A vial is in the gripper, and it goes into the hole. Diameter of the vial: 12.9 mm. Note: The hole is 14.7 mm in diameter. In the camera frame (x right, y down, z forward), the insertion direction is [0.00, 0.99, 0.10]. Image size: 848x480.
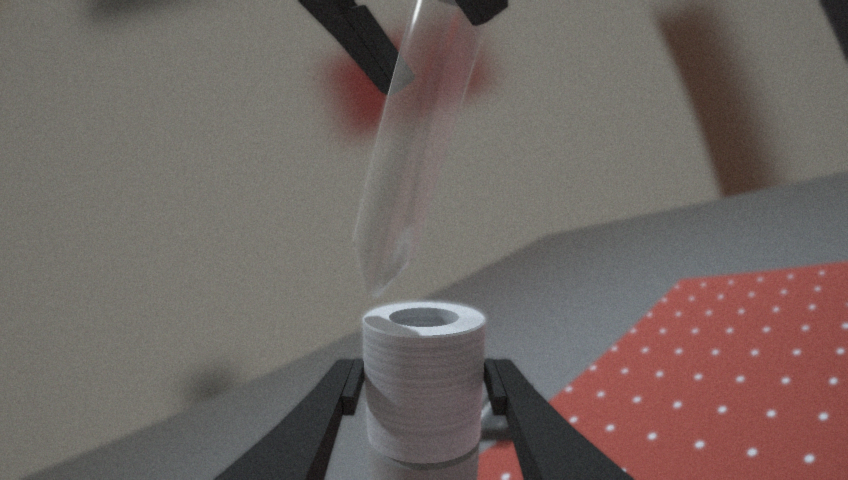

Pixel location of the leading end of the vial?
(372, 292)
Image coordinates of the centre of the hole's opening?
(424, 316)
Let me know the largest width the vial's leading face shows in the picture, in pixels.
15 px
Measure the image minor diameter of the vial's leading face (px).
9 px
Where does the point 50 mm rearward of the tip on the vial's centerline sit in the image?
(437, 54)
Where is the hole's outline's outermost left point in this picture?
(388, 316)
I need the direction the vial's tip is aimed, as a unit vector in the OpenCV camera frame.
[-0.27, 0.86, 0.44]
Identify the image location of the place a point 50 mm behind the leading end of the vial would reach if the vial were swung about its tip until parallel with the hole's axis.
(372, 58)
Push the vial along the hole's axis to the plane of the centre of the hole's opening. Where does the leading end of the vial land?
(372, 312)
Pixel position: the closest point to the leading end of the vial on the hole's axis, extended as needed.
(424, 295)
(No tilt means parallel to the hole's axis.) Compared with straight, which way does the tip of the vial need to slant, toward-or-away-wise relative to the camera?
Toward the camera
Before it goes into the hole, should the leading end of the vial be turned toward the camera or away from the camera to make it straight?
toward
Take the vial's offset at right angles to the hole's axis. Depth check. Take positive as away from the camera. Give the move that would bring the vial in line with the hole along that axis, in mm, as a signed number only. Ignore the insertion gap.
-3.5
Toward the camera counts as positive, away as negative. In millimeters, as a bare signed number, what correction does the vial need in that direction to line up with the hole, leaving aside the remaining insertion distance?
3.5
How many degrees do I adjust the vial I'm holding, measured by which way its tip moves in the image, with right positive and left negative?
14.1°
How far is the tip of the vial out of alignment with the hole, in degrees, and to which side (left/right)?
14.1 degrees, left
